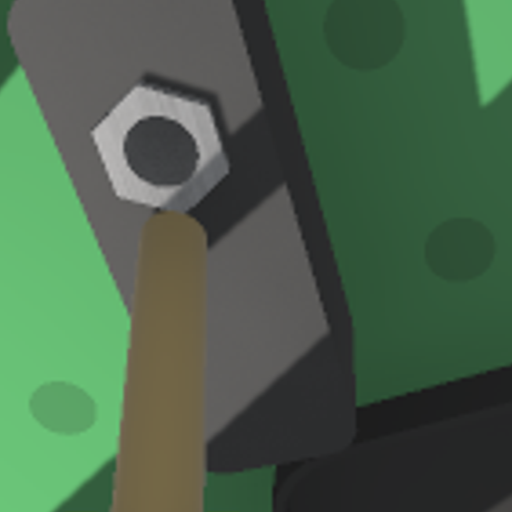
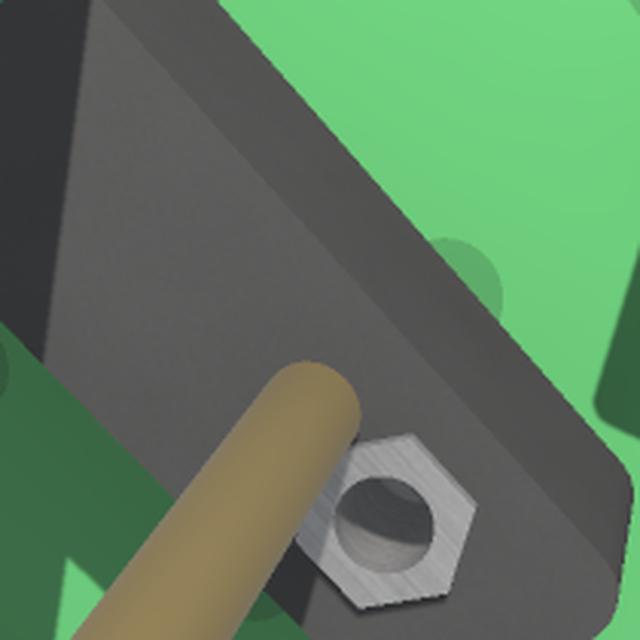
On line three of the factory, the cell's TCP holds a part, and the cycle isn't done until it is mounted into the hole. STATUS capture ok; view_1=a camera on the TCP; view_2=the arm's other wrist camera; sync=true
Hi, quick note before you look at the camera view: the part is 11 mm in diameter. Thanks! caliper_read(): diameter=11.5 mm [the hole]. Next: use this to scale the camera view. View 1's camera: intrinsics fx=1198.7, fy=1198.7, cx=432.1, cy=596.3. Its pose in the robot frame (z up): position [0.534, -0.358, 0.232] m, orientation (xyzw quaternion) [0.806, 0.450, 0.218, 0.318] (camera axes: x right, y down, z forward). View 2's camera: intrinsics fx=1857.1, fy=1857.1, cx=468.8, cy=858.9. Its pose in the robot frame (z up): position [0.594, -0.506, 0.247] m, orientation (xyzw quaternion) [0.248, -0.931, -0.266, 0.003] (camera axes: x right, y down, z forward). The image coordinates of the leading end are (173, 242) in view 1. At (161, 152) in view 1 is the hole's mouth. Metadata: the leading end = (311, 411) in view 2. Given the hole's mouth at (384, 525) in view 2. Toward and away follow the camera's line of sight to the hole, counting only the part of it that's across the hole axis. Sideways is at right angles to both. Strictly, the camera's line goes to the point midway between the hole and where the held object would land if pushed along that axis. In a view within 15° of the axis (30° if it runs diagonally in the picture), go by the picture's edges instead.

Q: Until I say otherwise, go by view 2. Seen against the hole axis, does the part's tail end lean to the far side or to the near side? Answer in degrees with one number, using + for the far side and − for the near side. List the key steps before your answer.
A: Leading end at (311, 411)
50 mm back along its center line: (176, 606)
If it were straight, that would be at (195, 578)
The difference has a component of 34.8 px to the far side
At about 10.29 px/mm, that's 34.8 / 10.29 = 3.4 mm
Its tail end leans asin(3.4 / 50) = 4° that way, so its leading end points to the near side
Final answer: 4
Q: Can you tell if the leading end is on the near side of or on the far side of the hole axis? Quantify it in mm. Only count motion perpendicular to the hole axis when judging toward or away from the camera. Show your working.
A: View 2: leading end at (311, 411), hole at (384, 525)
View 1: leading end at (173, 242), hole at (161, 152)
Let g be the gap along the axis, d the offset away from view 2's camera, and s the offset to the right in view 2
s ≈ -13.2 mm
In view 2 it looks -7.5 mm out along the axis: 0.38 g + 0.92 d + 0.08 s = -7.5
In view 1 it looks 13.1 mm out along the axis: 0.44 g - 0.66 d - 0.61 s = 13.1
Solving: g = 0.6 mm, d = -7.3 mm
Final answer: near side, 7.3 mm
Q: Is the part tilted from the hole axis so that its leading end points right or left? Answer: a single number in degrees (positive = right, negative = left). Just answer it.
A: 0
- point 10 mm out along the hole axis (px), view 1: (155, 182)
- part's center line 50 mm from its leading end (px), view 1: (163, 419)
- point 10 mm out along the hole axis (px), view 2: (368, 557)
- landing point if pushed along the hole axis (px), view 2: (312, 409)
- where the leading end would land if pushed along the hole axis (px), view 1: (173, 241)
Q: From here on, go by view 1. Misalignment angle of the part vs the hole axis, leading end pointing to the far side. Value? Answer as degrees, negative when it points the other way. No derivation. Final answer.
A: 3
